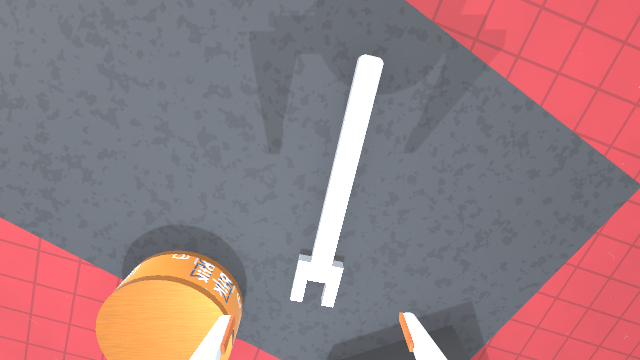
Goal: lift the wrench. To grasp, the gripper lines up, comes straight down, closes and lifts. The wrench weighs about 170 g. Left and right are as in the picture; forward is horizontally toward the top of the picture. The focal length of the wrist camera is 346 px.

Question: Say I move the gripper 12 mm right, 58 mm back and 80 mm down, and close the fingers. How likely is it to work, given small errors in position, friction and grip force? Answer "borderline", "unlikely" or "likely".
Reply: unlikely

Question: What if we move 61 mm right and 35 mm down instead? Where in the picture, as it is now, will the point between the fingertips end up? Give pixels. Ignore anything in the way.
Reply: (430, 271)

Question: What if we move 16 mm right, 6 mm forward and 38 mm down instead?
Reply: (345, 259)
